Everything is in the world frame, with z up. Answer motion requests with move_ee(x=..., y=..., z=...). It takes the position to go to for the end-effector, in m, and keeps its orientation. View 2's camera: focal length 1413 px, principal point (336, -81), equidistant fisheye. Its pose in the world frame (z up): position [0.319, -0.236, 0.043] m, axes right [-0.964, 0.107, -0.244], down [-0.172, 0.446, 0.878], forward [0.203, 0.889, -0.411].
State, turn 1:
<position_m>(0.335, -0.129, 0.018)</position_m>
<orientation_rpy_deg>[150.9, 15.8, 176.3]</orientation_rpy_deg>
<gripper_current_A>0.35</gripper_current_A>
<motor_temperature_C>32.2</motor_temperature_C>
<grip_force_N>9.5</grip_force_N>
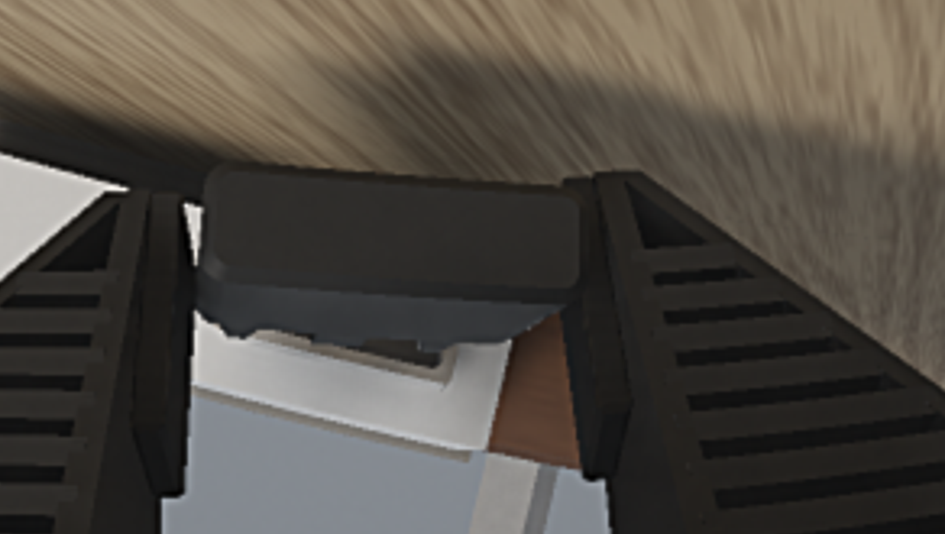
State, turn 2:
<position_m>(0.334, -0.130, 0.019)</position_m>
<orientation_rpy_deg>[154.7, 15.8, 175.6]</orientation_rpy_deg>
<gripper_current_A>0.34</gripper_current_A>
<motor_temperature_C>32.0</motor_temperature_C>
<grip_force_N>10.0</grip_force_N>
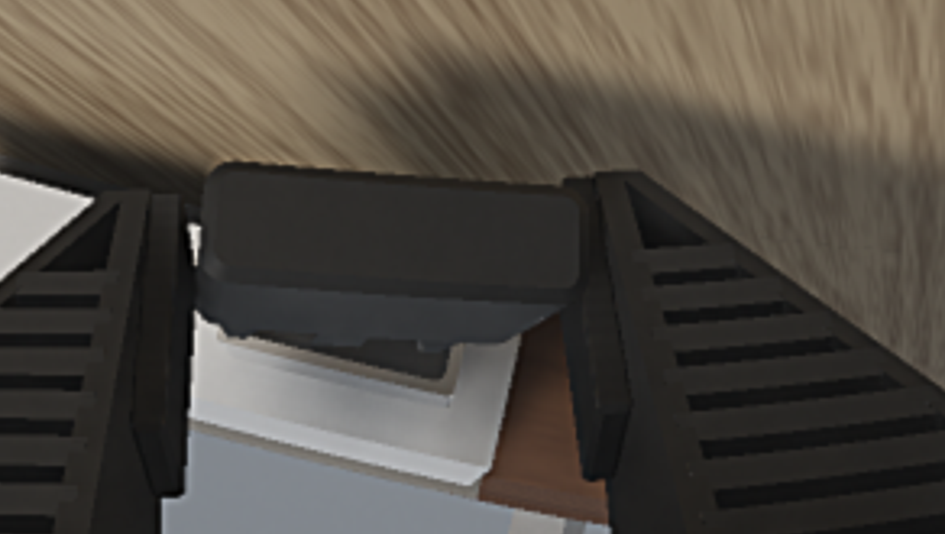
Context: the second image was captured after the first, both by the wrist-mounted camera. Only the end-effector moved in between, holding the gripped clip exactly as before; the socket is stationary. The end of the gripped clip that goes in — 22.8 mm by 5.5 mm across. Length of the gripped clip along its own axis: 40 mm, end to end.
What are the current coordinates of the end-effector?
(0.334, -0.130, 0.019)
